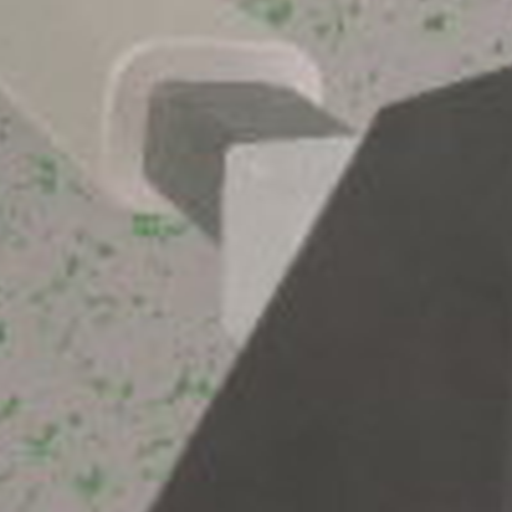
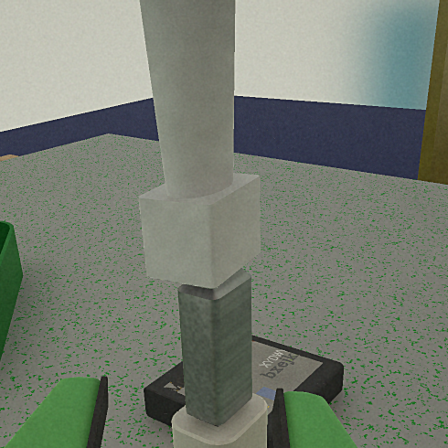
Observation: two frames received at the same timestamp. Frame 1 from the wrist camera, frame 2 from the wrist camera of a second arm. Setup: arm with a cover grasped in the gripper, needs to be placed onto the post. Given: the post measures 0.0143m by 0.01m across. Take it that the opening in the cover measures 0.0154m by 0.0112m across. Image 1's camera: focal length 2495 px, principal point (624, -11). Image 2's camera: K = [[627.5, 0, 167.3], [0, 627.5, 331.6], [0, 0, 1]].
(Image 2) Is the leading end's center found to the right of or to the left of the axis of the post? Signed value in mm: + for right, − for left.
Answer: -2

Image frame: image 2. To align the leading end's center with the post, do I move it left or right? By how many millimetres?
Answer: 2 mm right

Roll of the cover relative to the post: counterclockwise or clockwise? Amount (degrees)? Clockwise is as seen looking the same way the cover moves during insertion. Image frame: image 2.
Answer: 6° counterclockwise

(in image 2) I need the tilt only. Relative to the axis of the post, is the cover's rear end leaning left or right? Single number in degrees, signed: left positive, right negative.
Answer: 1

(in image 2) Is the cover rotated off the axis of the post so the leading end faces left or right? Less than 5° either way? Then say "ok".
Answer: ok
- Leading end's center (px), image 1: (341, 229)
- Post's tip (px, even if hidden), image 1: (347, 235)
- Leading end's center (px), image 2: (205, 264)
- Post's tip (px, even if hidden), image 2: (214, 273)
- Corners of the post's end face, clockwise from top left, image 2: (186, 279), (216, 261), (241, 267), (212, 286)
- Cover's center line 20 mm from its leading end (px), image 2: (198, 163)
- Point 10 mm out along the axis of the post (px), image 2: (212, 225)
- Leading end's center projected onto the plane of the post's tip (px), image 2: (205, 274)
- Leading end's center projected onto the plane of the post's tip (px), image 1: (331, 221)
